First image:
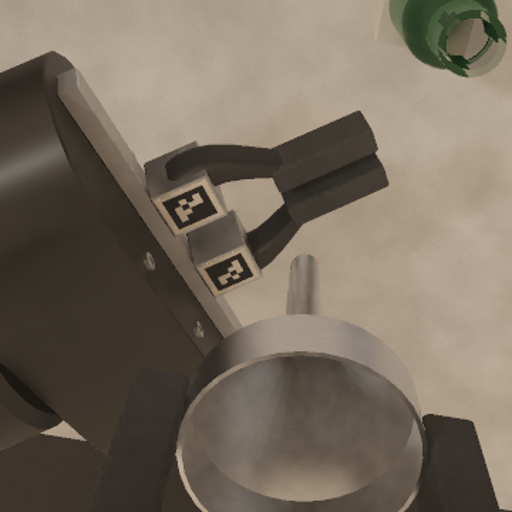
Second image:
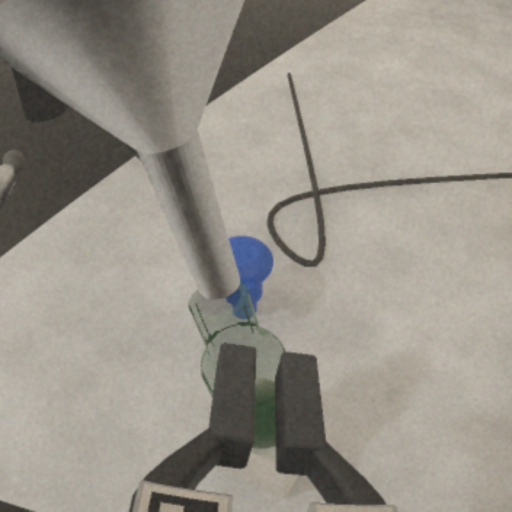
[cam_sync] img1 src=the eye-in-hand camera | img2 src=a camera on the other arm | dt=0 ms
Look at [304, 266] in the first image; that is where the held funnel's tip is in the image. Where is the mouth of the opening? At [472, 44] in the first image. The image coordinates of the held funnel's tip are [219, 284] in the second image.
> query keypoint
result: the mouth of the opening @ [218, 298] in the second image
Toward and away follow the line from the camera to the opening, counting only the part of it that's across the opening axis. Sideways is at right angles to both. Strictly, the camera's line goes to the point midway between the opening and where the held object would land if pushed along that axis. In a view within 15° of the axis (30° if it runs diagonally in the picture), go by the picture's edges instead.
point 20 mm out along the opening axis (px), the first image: [488, 59]
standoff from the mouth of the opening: 60.1 mm
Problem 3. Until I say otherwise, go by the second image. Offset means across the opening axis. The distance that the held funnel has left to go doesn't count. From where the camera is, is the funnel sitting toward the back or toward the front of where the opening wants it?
front
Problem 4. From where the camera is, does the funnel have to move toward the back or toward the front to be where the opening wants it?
back
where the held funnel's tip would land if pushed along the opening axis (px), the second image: [287, 457]
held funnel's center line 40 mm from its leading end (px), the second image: [136, 45]
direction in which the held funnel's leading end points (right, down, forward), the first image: [0.02, -0.32, 0.95]
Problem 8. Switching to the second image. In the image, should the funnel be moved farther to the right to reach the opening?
No
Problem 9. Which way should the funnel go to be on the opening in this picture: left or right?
left
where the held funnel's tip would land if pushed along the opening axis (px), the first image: [304, 172]
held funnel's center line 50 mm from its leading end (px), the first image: [302, 409]
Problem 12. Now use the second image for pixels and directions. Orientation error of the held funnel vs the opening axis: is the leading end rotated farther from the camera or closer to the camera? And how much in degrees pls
0°
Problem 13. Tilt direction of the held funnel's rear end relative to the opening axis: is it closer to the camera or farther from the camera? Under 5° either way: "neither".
neither
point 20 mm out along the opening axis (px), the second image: [201, 253]
